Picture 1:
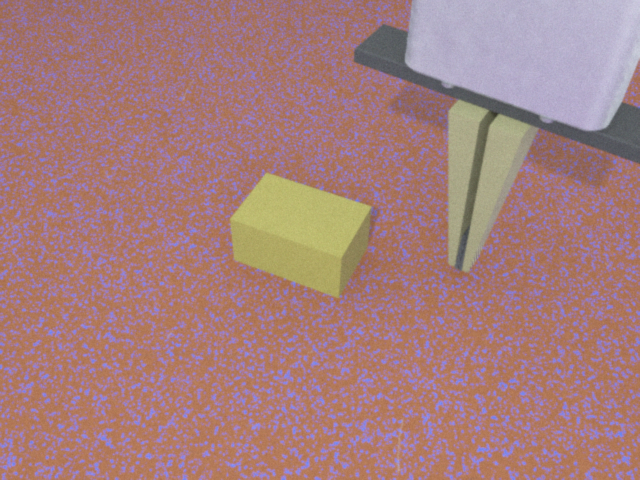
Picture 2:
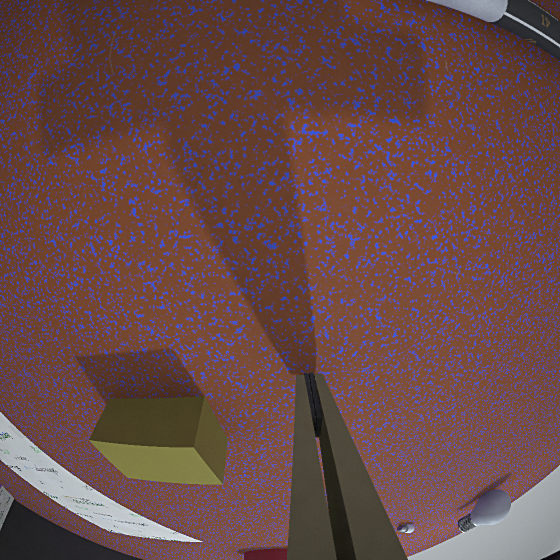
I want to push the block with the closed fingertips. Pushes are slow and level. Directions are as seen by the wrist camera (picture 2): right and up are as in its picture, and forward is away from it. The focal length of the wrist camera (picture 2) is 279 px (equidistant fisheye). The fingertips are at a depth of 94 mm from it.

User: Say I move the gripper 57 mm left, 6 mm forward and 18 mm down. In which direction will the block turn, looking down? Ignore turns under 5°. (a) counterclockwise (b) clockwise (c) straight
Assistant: a
